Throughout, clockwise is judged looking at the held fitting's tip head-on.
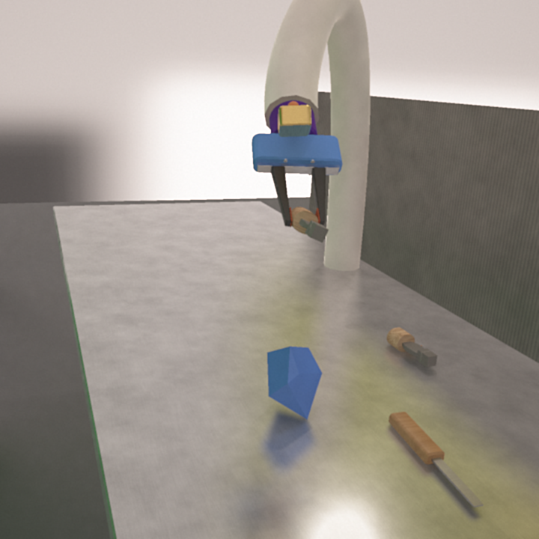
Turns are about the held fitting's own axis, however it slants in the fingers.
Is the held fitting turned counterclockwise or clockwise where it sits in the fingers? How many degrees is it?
22 degrees clockwise
